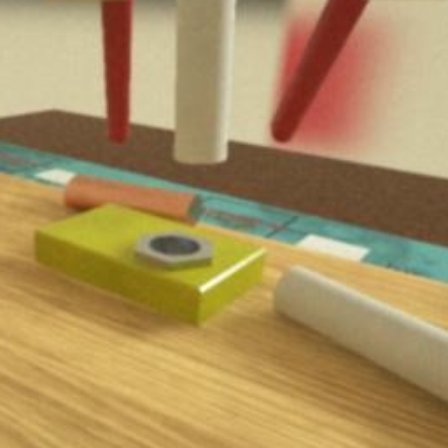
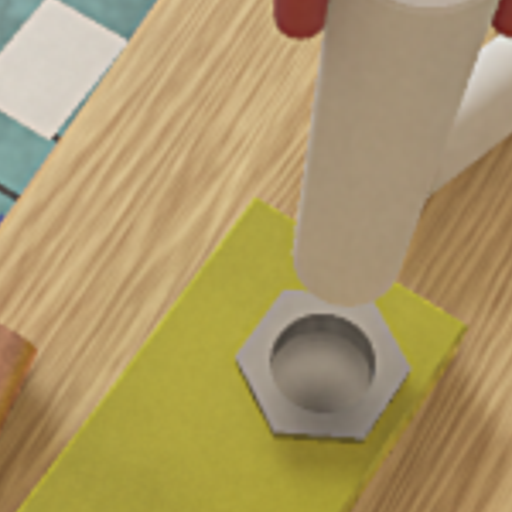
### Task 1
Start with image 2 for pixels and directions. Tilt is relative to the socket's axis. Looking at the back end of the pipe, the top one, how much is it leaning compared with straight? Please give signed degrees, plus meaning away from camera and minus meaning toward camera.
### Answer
-3°

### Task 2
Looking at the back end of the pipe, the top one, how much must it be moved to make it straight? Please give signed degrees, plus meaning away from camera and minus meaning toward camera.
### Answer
+3°

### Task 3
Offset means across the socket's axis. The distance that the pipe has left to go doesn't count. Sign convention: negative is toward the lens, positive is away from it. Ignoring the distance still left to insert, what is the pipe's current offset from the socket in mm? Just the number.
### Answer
8.2

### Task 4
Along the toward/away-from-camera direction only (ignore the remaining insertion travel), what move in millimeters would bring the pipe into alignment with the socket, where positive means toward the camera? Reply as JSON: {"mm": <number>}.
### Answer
{"mm": 8.2}
